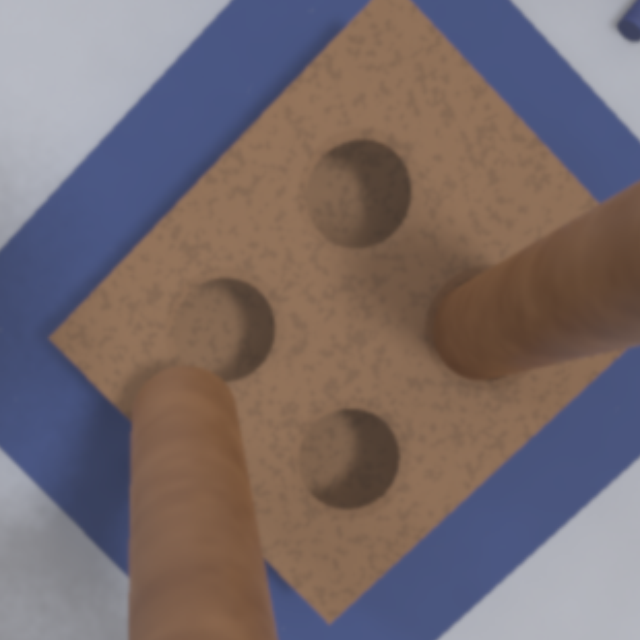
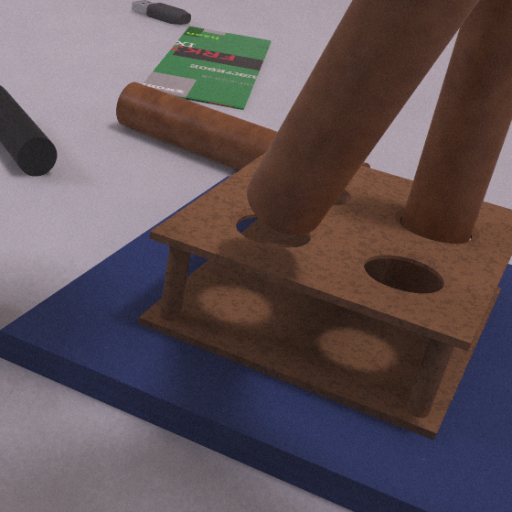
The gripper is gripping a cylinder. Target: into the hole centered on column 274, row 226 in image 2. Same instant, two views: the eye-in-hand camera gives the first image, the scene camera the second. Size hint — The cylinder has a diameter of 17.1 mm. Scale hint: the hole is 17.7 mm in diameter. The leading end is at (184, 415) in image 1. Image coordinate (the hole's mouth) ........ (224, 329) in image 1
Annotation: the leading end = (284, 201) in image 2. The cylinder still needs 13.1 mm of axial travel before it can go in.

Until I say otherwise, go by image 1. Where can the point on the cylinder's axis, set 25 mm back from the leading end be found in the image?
(190, 492)
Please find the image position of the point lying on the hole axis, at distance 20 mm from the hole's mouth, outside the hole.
(230, 314)
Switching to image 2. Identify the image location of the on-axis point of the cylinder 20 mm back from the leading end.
(327, 135)
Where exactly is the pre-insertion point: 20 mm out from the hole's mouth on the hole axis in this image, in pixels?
(292, 144)
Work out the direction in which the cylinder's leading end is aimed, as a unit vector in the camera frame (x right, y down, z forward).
[-0.27, 0.48, 0.83]
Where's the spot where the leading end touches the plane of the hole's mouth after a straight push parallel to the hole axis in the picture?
(272, 257)
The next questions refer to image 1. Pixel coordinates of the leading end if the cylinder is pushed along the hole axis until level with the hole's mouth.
(184, 417)
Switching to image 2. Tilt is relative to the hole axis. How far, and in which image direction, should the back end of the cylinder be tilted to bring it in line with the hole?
15° to the left
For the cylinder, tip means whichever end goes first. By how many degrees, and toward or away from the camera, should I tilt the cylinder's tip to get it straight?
24 degrees, toward the camera.
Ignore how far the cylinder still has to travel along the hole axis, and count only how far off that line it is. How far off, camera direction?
16.5 mm too close to the camera.
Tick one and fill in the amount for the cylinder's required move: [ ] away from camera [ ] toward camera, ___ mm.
Away from camera, 16.5 mm
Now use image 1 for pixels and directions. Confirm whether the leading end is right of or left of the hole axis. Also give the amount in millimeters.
6.9 mm left
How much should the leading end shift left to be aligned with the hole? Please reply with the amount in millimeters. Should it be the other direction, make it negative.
-6.9
